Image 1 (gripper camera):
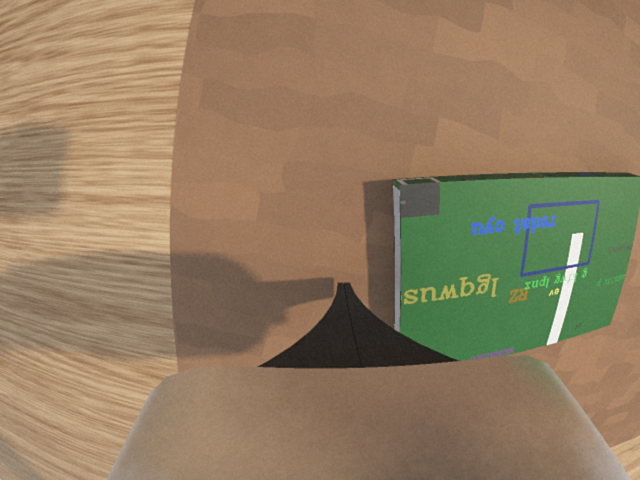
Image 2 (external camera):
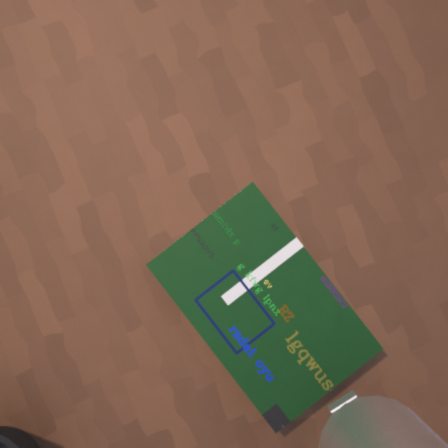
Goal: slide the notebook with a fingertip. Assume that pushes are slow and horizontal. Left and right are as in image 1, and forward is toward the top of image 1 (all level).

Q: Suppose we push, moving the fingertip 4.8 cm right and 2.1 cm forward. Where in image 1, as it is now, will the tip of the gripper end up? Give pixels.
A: (464, 242)

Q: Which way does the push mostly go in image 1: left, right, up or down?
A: right

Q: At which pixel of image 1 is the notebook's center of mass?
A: (535, 269)

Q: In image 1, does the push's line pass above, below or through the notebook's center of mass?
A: Above it

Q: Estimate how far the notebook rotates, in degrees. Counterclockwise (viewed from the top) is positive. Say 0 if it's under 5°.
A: -10
